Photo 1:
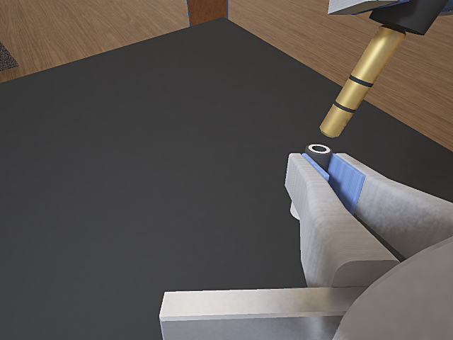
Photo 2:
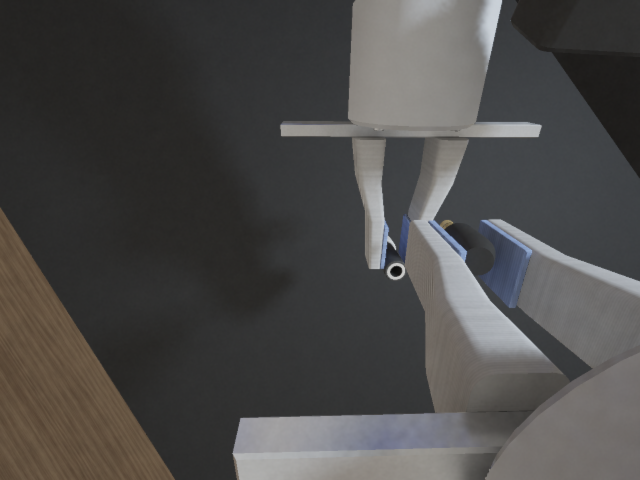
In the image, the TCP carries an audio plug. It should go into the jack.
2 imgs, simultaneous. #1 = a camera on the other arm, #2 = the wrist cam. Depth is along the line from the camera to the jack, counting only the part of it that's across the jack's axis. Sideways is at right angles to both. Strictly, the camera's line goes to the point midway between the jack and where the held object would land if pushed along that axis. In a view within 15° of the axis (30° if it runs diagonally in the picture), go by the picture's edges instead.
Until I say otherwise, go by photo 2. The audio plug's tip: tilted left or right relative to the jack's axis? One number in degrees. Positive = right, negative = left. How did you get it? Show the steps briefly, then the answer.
Tip at (446, 226)
50 mm back along its center line: (470, 252)
If it were straight, that would be at (510, 274)
The difference has a component of 40.6 px left
At about 3.14 px/mm, that's 40.6 / 3.14 = 12.9 mm
Its back end leans asin(12.9 / 50) = 15° that way, so its tip points right
Answer: 15
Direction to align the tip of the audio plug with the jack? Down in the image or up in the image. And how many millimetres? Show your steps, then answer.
Tip at (446, 226), jack at (396, 271)
Gap along the axis ≈ 21.3 mm
Pushed straight in, it lands at (430, 214)
Its miss has a component of 57.2 px up in the image
Scale that way ≈ 1.73 px/mm
Offset = 57.2 / 1.73 = 33.1 mm
Answer: Down, 33.1 mm
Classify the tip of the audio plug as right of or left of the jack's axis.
Right
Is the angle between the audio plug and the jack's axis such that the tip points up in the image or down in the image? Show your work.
Tip at (446, 226)
50 mm back along its center line: (470, 252)
If it were straight, that would be at (510, 274)
The difference has a component of 19.9 px up in the image
At about 2.96 px/mm, that's 19.9 / 2.96 = 6.7 mm
Its back end leans asin(6.7 / 50) = 8° that way, so its tip points down in the image
Answer: Down
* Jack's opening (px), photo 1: (319, 148)
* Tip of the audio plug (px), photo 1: (327, 133)
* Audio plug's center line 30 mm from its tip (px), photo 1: (395, 26)
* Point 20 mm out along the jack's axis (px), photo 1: (328, 108)
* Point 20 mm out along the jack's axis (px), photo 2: (406, 288)
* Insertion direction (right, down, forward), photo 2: [-0.03, -0.34, 0.94]
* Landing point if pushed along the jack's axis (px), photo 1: (313, 188)
